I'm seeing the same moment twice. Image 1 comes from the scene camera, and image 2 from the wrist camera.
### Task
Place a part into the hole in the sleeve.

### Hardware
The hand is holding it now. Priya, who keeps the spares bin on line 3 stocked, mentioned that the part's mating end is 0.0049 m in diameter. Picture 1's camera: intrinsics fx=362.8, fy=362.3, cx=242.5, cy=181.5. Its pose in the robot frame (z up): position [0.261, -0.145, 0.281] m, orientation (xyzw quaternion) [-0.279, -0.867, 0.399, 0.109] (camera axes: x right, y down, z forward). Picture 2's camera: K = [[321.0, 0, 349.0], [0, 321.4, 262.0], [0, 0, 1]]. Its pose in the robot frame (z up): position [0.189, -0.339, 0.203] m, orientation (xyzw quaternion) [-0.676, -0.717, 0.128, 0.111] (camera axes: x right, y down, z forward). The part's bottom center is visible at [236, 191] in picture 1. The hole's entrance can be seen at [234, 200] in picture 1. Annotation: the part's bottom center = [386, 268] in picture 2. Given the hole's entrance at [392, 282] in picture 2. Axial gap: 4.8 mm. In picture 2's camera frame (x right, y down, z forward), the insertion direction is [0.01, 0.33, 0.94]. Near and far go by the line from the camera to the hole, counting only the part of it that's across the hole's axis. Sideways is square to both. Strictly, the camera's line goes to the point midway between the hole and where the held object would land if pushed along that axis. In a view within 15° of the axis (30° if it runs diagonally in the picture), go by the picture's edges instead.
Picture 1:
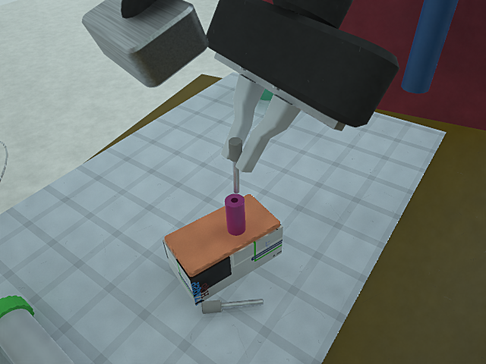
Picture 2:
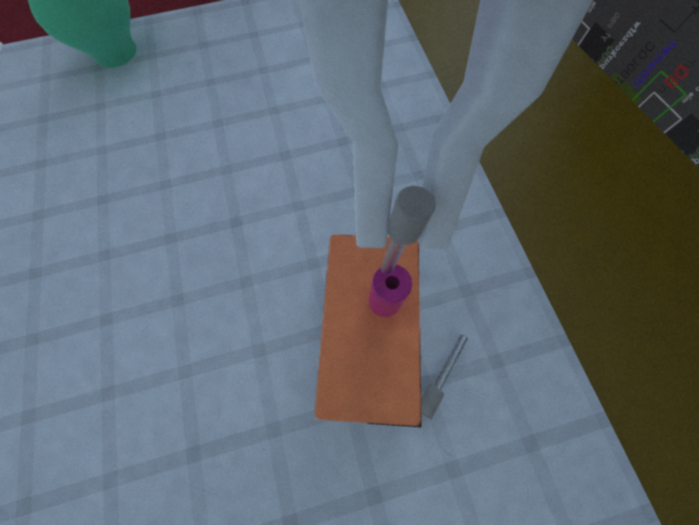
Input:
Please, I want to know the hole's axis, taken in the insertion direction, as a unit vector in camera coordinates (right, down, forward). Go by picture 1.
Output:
[0.03, 0.75, 0.66]

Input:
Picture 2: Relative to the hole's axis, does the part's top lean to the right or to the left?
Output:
Right

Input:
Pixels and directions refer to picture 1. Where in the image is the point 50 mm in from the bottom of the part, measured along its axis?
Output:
[235, 142]

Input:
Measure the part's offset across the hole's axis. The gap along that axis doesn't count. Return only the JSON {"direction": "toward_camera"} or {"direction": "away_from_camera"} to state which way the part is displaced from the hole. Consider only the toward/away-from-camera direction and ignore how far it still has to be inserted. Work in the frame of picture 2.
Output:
{"direction": "away_from_camera"}

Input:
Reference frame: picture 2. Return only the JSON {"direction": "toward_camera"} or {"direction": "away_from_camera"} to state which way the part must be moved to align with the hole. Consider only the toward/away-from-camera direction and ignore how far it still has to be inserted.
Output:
{"direction": "toward_camera"}

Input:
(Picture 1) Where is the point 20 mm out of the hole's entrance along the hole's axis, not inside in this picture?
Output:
[233, 181]

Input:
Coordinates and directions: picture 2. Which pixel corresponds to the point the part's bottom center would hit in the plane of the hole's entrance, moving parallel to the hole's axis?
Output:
[385, 272]

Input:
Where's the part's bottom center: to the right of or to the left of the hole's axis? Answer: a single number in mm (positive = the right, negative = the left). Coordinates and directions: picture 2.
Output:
-3.9

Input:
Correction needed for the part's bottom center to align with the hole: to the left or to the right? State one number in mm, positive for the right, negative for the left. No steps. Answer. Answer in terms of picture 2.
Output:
3.9

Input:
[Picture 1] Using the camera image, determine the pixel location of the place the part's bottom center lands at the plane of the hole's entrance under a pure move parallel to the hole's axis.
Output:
[236, 196]

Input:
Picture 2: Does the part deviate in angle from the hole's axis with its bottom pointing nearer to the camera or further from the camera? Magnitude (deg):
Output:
Nearer, 1 deg

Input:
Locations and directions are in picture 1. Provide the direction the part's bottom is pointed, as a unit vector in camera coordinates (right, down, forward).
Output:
[0.01, 0.73, 0.68]

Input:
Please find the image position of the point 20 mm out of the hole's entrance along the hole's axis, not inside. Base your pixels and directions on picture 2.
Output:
[398, 266]
